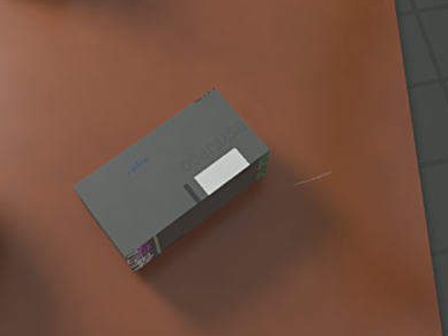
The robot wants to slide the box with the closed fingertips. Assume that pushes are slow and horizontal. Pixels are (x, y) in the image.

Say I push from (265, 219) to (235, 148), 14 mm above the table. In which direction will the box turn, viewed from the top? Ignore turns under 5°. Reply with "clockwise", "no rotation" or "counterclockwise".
counterclockwise
